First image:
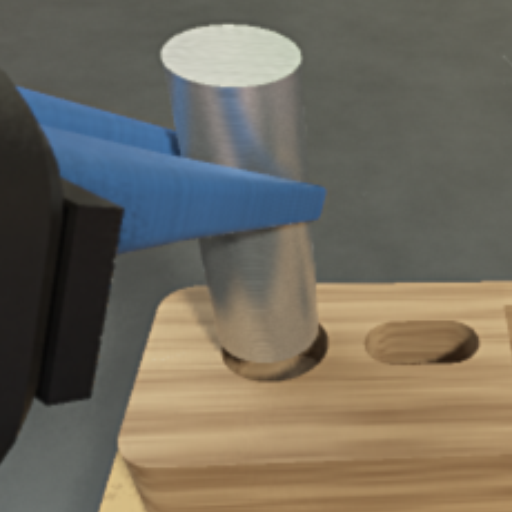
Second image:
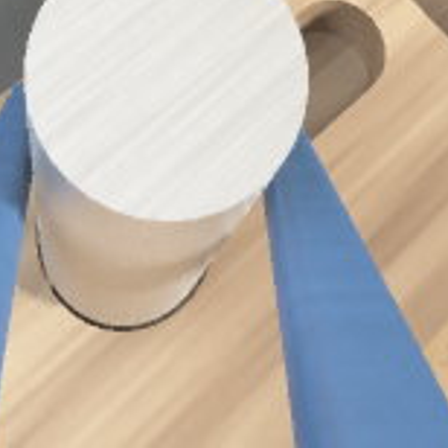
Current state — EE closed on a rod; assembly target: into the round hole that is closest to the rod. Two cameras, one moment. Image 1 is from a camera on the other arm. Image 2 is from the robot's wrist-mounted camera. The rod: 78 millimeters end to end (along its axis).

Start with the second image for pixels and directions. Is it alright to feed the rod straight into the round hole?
Not yet. Tilt the rod's top 4° to the left, pivoting on its leading end. Shift the rod 1.4 mm toward the top of the picture. Then push it straight in.
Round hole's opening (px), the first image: [275, 345]
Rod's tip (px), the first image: [268, 327]
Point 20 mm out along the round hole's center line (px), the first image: [265, 291]
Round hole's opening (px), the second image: [126, 226]
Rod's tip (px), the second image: [126, 226]
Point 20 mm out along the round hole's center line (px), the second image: [124, 200]
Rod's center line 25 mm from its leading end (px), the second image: [135, 191]
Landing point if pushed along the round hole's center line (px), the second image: [126, 235]
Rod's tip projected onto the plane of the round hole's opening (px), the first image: [272, 347]
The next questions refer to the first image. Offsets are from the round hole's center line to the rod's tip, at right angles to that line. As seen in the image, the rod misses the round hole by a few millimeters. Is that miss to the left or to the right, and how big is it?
To the left, 1.0 mm
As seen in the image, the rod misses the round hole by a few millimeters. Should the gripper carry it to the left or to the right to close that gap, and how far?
To the right, 1.0 mm
